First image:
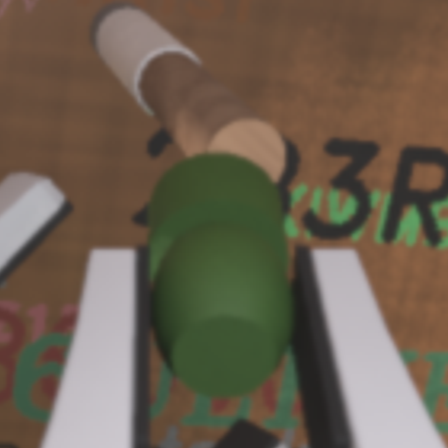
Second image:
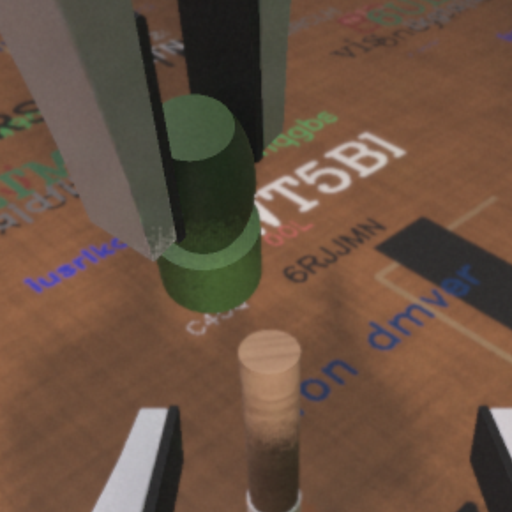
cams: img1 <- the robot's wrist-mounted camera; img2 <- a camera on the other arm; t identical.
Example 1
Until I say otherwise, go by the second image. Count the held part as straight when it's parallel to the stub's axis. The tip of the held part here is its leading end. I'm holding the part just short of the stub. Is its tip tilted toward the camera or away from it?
Away from the camera.
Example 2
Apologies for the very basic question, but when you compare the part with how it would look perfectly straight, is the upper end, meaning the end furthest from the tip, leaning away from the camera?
No
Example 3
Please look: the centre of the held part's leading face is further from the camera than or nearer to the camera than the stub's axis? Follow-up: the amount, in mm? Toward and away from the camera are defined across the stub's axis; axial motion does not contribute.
8.3 mm nearer
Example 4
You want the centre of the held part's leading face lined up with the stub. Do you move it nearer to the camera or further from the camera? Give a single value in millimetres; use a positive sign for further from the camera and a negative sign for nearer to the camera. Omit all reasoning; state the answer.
+8.3
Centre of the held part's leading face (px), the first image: (214, 209)
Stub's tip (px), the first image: (245, 160)
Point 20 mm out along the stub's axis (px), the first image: (282, 197)
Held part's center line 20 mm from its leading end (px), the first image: (219, 288)
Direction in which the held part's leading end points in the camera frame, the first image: [0.01, -0.57, 0.82]
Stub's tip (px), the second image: (269, 351)
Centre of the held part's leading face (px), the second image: (211, 270)
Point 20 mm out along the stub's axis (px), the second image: (267, 280)
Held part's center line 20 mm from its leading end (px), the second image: (201, 197)
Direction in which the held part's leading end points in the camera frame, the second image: [-0.01, 0.38, 0.93]
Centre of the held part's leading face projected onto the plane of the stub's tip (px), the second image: (222, 381)
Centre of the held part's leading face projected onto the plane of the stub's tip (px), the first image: (168, 151)
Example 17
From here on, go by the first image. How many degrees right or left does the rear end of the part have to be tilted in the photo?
13° right.
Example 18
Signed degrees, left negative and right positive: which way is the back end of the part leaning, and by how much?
-13°
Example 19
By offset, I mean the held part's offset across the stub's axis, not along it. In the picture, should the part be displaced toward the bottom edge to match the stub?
Yes
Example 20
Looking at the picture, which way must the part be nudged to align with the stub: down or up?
Down
